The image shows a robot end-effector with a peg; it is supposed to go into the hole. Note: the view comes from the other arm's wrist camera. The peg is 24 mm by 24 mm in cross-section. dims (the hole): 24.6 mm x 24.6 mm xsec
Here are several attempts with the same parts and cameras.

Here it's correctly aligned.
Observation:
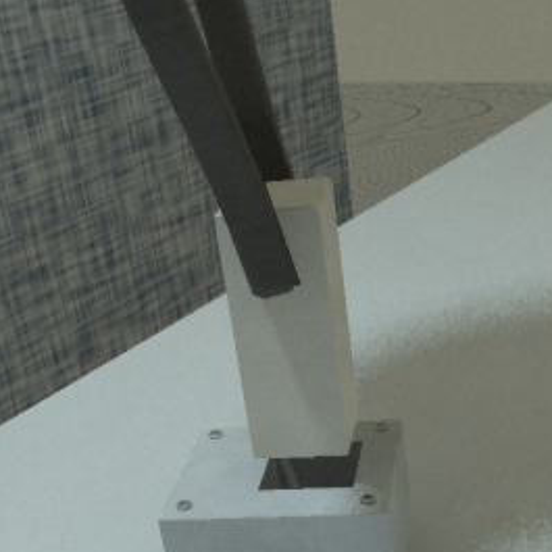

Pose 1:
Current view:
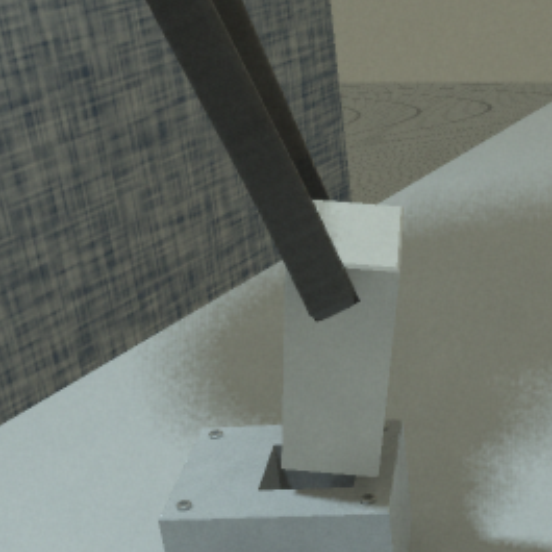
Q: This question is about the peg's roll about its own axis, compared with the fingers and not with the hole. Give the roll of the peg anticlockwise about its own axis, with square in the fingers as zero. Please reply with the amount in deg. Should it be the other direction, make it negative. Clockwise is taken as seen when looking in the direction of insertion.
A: 3
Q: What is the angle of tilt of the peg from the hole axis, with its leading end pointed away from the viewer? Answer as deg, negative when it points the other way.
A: 18
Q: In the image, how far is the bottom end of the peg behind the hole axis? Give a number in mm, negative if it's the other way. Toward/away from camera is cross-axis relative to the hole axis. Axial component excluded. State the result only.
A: -5
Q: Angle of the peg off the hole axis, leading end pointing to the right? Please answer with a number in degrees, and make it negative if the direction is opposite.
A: -7
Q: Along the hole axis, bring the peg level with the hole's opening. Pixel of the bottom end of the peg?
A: (337, 470)

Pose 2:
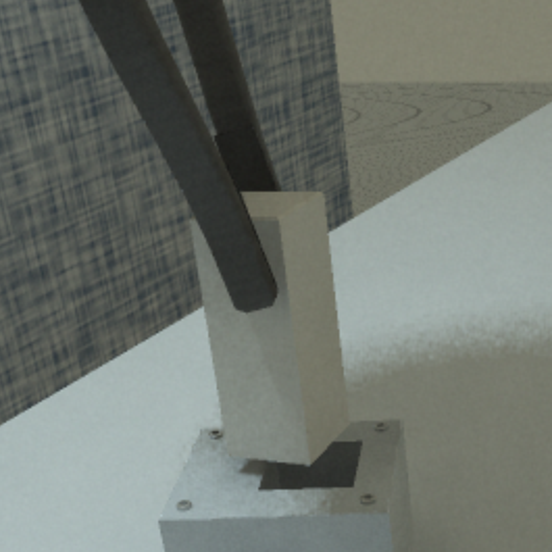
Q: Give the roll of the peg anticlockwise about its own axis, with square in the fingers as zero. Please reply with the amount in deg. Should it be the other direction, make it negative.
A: -18
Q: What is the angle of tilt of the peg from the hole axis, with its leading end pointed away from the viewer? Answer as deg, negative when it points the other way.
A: -2
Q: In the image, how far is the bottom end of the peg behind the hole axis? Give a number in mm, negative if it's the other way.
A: 5
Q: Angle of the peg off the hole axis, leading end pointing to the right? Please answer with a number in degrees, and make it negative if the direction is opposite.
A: -1
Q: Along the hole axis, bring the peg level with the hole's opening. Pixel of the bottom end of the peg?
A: (292, 458)

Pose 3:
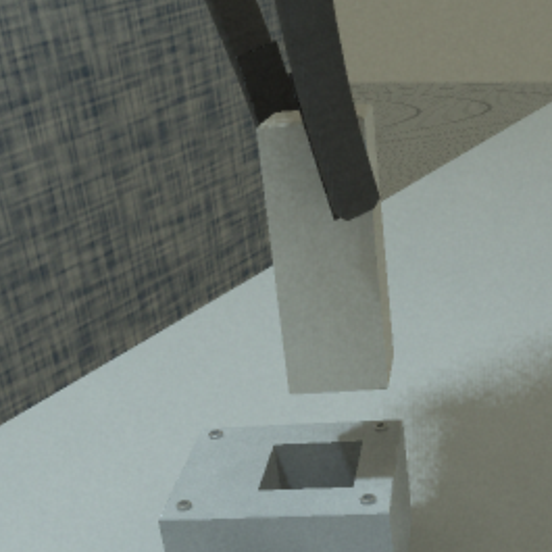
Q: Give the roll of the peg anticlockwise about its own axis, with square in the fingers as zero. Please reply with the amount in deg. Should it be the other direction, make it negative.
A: -29
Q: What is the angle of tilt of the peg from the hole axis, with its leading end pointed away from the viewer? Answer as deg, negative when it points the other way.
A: -5
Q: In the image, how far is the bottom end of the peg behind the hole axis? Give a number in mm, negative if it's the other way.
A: -2
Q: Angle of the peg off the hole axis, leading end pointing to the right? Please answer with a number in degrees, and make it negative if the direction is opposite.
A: -1
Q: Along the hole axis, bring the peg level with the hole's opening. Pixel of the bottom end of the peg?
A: (353, 463)

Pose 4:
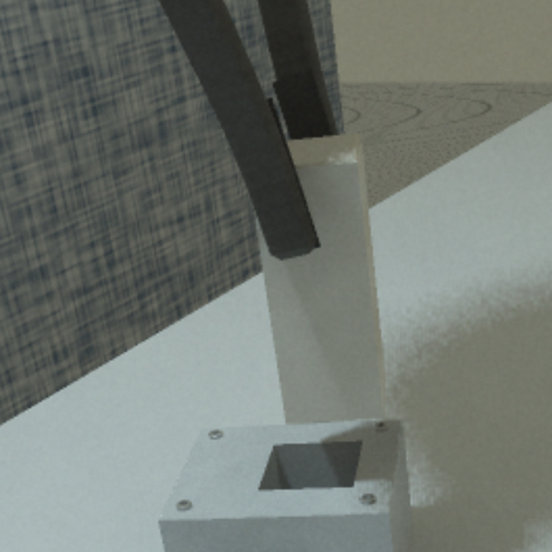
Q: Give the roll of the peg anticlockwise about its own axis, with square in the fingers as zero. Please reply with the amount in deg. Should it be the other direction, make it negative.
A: 14
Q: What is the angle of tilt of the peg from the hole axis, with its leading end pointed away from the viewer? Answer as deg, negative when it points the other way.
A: 1
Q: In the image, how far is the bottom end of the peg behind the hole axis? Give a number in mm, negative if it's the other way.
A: -2
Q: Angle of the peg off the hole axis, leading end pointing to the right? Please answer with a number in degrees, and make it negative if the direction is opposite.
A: 0
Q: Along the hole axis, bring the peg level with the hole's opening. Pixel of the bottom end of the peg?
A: (345, 463)

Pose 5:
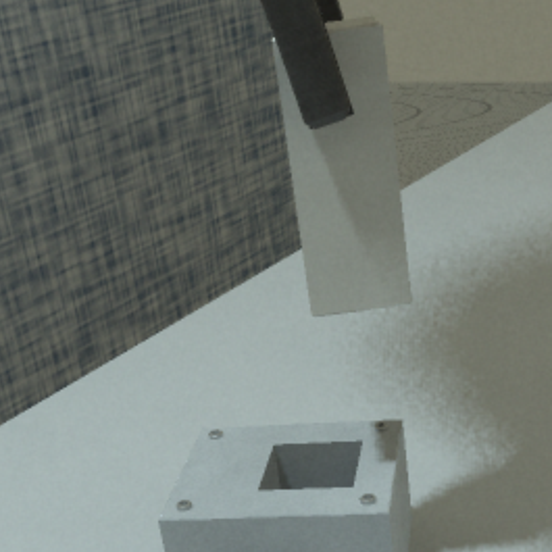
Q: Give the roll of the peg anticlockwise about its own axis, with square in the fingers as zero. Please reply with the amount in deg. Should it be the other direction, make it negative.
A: 9
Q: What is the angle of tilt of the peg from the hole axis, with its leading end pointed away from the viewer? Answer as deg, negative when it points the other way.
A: -4
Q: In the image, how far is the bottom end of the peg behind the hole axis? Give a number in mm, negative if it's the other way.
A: 4
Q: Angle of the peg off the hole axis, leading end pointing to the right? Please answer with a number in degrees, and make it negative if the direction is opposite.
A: 1
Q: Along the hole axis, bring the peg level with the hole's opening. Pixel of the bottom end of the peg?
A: (376, 450)

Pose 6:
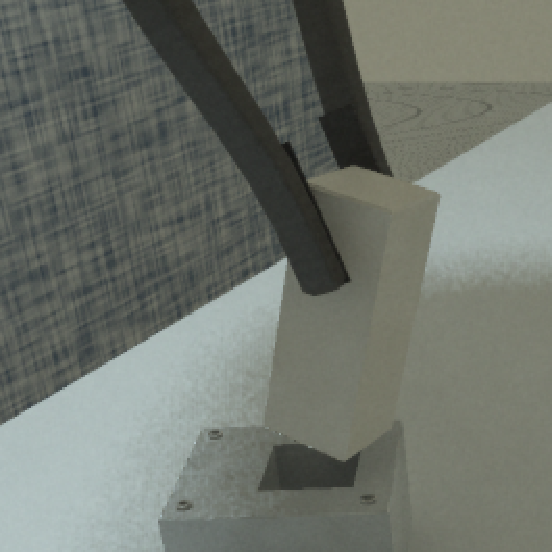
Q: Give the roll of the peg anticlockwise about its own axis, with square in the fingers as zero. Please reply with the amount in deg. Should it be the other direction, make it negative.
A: -2
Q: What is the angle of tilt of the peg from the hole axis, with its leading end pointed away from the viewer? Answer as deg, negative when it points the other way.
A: 3
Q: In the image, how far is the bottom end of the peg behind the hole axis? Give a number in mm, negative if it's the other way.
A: -3
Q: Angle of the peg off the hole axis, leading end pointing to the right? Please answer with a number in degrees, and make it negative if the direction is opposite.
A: -15
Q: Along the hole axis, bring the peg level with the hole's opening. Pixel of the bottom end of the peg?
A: (333, 468)

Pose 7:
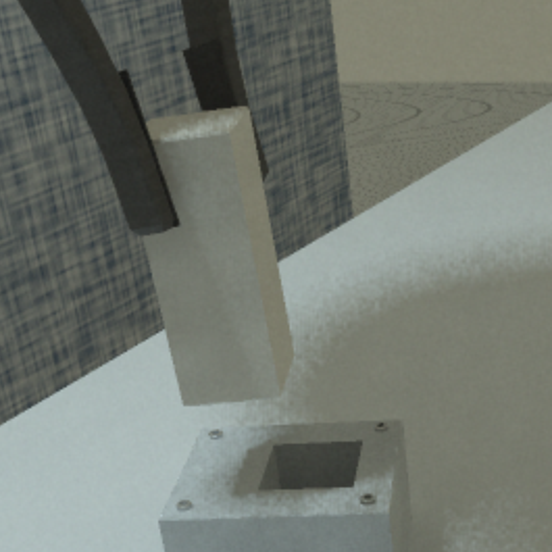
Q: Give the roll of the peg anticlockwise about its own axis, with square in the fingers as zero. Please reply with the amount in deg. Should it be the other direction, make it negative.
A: 25
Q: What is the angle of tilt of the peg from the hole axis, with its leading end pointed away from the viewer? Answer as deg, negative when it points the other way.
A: 0
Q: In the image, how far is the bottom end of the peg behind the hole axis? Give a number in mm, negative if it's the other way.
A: -3
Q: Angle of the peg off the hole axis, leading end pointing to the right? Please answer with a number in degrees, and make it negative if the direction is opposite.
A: 2
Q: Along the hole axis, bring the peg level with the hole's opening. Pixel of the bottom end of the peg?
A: (257, 479)
